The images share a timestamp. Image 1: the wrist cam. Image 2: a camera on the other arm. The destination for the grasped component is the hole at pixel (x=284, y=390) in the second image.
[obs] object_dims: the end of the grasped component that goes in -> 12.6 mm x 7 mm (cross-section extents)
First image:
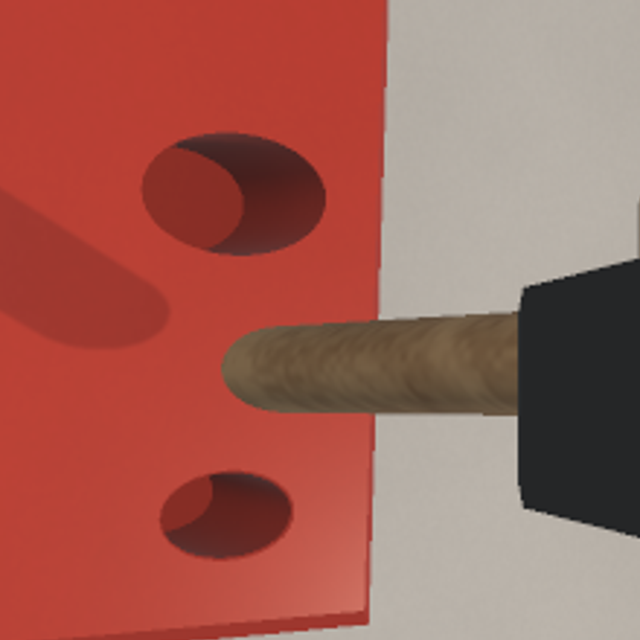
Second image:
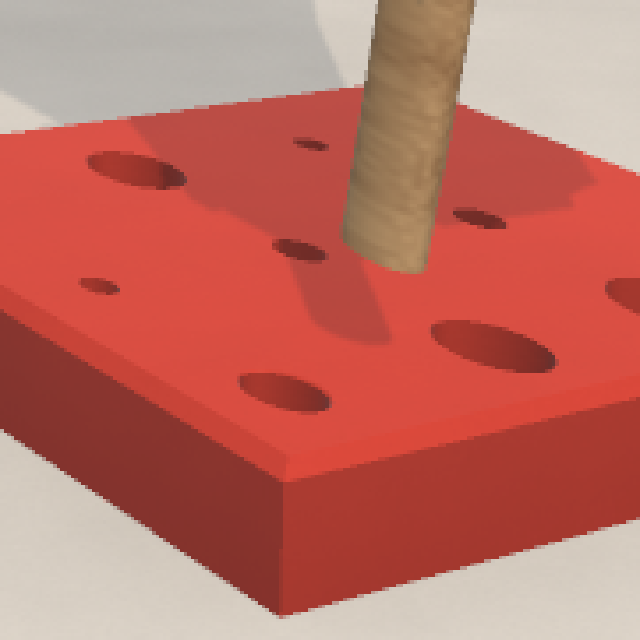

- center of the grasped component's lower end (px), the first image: (285, 369)
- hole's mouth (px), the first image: (228, 515)
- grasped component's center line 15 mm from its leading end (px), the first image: (407, 366)
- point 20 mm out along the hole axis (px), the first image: (350, 549)
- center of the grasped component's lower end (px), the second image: (383, 250)
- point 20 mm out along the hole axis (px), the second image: (289, 201)
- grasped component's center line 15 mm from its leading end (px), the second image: (407, 110)
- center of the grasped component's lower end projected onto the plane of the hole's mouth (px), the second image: (377, 362)
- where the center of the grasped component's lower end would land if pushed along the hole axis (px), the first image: (213, 361)

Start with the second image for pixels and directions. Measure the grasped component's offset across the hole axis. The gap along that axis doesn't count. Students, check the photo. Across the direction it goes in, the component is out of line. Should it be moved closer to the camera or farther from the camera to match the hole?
Closer

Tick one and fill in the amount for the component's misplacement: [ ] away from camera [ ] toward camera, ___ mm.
Away from camera, 9.7 mm

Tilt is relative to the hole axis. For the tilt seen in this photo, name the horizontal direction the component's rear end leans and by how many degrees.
Right, 7°

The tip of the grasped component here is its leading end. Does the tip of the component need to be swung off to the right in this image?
Yes.

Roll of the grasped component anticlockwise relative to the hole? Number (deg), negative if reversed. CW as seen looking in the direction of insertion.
-1

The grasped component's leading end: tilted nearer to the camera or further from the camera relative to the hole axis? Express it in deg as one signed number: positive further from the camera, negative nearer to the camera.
+3

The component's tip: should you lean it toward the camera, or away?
toward

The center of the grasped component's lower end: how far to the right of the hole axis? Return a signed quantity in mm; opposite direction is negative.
+9.9

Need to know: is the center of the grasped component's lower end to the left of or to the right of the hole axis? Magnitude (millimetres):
right, 9.9 mm
